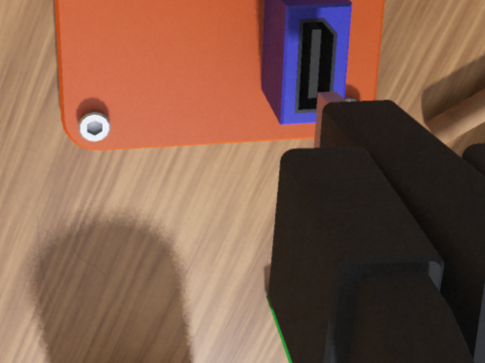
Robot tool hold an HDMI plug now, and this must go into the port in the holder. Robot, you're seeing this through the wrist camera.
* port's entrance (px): (316, 66)
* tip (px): (329, 137)
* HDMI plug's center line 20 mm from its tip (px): (386, 200)
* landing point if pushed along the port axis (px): (308, 105)
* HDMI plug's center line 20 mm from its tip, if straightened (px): (376, 212)
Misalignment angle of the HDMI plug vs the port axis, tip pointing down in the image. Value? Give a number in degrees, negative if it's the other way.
+5
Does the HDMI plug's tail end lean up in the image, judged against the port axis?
yes
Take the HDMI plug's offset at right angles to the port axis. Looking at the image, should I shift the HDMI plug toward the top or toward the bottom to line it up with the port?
Shift it toward the top of the image.
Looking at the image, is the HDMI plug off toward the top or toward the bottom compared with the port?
It's off toward the bottom of the image.
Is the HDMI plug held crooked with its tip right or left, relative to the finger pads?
left
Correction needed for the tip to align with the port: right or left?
right
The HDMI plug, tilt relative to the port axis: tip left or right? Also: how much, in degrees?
3 deg left
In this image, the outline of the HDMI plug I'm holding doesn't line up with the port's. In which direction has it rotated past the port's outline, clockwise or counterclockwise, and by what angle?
Clockwise, 2°.
